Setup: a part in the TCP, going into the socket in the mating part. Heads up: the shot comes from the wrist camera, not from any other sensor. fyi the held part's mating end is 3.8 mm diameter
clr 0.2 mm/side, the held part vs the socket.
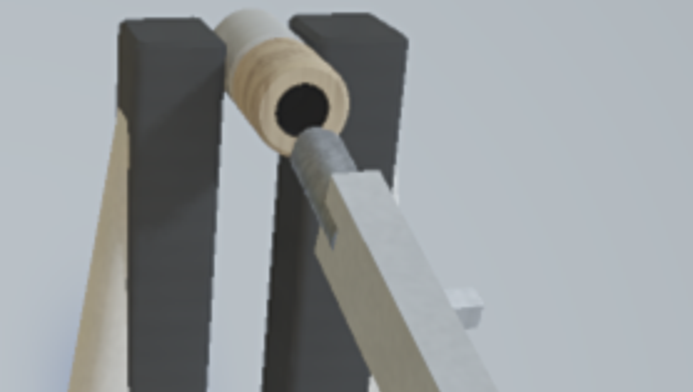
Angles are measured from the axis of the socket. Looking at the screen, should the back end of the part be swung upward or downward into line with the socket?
upward
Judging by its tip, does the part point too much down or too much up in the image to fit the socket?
up
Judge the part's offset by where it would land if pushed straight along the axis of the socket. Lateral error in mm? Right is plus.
-0.9 mm
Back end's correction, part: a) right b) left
b
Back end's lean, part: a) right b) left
a
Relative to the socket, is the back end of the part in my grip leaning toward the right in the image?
Yes
